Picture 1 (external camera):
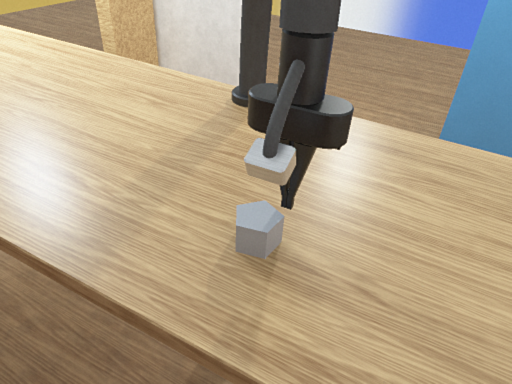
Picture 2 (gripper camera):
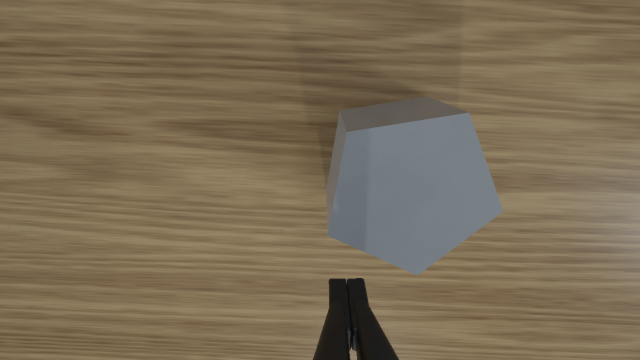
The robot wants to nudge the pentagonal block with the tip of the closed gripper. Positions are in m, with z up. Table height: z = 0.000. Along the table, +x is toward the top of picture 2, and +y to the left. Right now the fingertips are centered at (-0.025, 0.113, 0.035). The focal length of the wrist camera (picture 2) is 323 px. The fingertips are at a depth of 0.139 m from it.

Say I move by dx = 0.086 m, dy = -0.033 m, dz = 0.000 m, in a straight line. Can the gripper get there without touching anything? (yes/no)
no

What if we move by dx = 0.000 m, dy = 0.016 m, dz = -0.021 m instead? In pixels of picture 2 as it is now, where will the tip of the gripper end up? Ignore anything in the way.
(310, 258)

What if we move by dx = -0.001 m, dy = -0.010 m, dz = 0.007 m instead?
(370, 300)

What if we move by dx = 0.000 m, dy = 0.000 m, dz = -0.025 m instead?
(341, 254)

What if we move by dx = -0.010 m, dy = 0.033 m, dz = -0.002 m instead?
(271, 301)

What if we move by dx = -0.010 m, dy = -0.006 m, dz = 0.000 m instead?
(358, 306)
